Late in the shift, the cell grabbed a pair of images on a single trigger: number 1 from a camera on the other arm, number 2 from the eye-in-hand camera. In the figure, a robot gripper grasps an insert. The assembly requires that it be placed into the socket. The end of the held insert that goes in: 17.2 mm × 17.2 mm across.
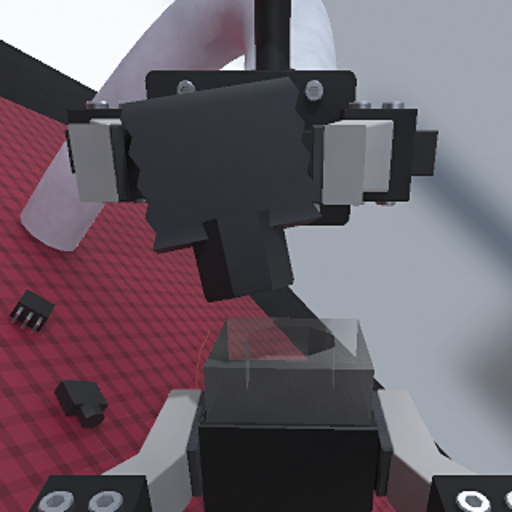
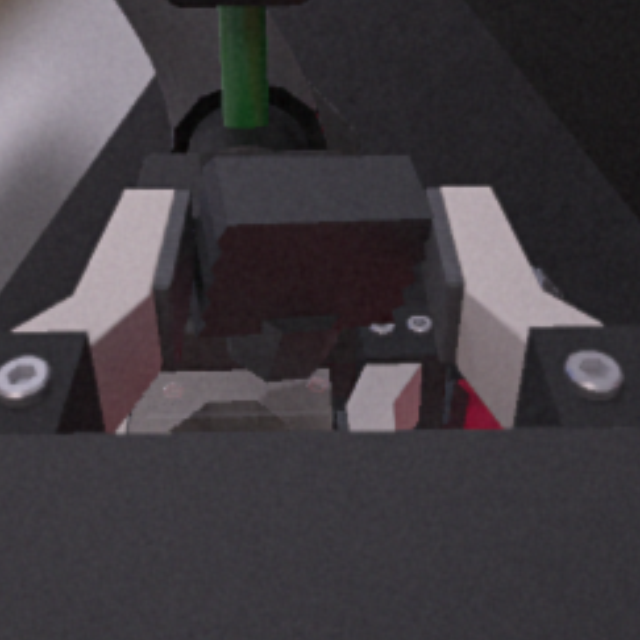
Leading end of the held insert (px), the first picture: (249, 293)
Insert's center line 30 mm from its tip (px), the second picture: (316, 214)
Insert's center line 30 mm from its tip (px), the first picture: (214, 132)
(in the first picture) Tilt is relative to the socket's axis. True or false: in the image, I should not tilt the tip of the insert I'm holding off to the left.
False
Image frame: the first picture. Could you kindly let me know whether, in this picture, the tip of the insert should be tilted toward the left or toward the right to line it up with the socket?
The tip should be tilted toward the left.
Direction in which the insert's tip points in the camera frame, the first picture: [0.20, 0.96, 0.19]
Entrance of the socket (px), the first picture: (290, 339)
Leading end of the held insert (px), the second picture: (276, 336)
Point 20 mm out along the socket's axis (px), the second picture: (221, 360)
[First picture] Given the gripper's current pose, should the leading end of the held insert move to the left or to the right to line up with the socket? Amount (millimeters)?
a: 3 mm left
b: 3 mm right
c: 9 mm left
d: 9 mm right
d
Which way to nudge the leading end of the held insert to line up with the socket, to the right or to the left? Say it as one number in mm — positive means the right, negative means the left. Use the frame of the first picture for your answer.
9
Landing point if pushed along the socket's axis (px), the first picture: (251, 357)
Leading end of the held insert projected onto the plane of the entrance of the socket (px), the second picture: (278, 393)
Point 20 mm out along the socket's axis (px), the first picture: (291, 250)
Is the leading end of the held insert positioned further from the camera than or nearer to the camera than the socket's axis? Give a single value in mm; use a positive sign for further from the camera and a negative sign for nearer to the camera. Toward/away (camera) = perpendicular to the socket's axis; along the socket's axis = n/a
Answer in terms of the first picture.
-11
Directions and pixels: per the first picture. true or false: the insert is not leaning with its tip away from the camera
true
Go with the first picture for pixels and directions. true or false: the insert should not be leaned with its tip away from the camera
false
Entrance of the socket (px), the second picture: (229, 449)
